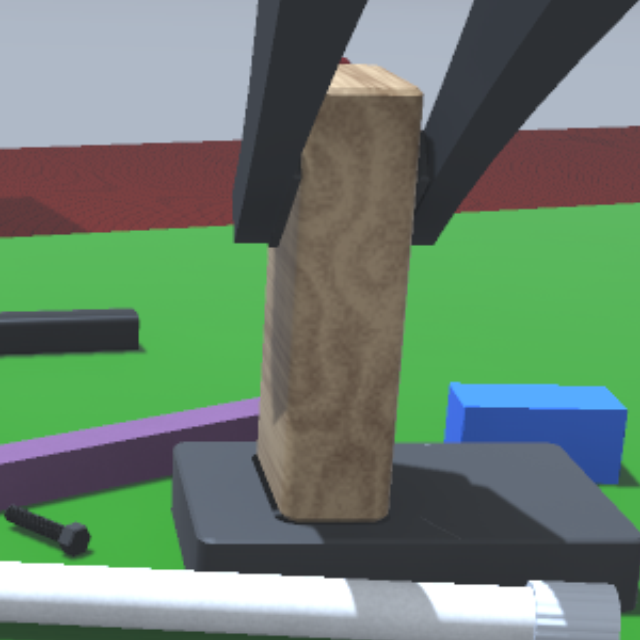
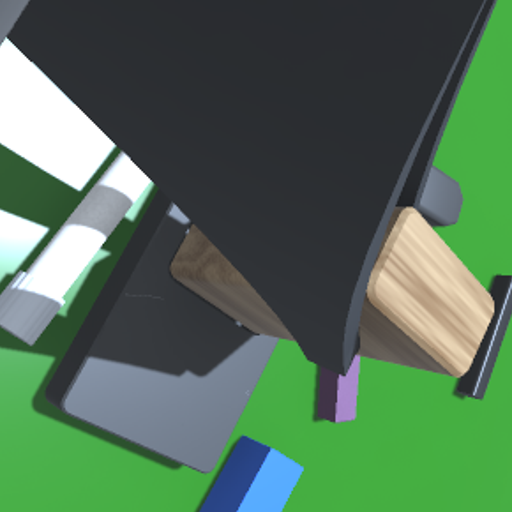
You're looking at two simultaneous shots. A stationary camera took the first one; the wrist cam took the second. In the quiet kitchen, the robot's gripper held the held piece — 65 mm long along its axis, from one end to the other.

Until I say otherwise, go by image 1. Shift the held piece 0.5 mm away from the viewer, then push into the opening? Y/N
Yes. It's already straight, so go ahead.
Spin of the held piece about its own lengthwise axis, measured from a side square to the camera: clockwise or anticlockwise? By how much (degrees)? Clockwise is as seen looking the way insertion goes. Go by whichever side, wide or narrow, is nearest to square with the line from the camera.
11° anticlockwise
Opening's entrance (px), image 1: (317,486)
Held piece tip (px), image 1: (319,486)
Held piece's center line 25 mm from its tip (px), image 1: (329,336)
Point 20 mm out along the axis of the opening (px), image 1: (325,367)
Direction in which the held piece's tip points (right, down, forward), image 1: [-0.03, 0.94, 0.33]
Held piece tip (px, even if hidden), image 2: (230,277)
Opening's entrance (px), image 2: (231,278)
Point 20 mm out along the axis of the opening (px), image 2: (280,283)
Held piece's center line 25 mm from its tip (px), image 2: (292,283)
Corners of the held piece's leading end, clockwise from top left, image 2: (199,216), (283,282), (258,332), (169,271)
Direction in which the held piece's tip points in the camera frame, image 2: [-0.63, -0.18, 0.76]
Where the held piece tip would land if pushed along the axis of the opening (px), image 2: (229,277)
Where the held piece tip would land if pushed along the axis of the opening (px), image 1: (319,487)
